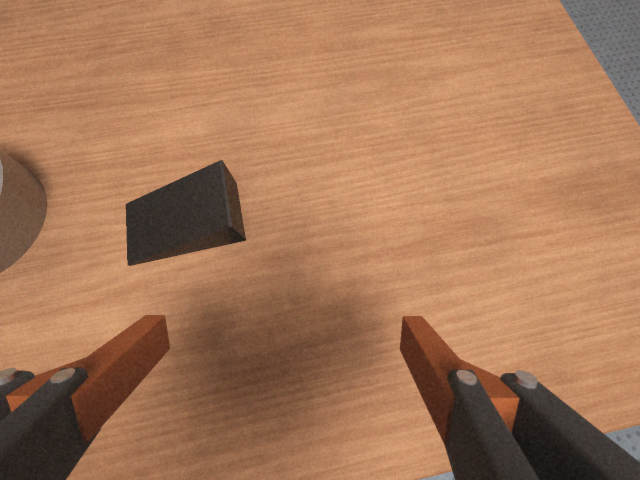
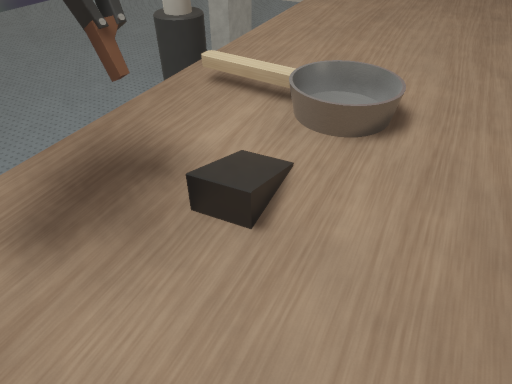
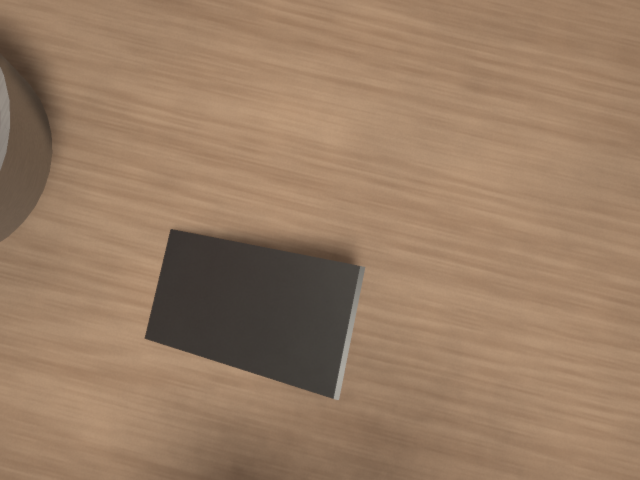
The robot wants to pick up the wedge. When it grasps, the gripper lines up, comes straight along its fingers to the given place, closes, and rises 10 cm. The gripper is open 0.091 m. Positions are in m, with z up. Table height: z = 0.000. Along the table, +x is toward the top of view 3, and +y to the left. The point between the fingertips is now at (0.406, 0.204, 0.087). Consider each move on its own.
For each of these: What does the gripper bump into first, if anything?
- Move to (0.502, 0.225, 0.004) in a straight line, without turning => The wedge
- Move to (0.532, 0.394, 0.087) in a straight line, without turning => Nothing
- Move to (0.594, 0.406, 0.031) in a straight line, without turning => The pan
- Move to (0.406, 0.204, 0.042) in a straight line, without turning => Nothing
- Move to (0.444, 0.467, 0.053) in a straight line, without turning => Nothing
